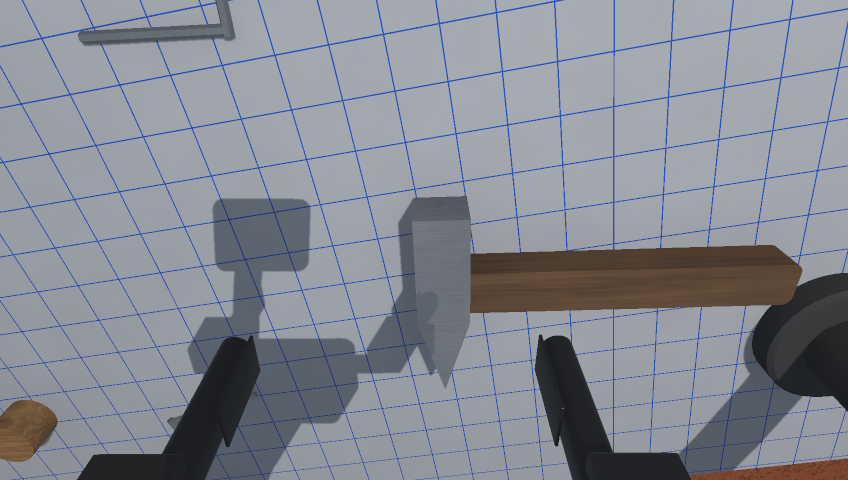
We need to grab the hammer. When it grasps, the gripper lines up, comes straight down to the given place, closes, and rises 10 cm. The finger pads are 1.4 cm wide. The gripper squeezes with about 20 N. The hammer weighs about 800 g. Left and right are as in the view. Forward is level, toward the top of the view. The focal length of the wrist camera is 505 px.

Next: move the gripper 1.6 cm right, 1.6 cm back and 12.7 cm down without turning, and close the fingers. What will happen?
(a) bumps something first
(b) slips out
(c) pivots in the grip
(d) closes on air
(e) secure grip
c
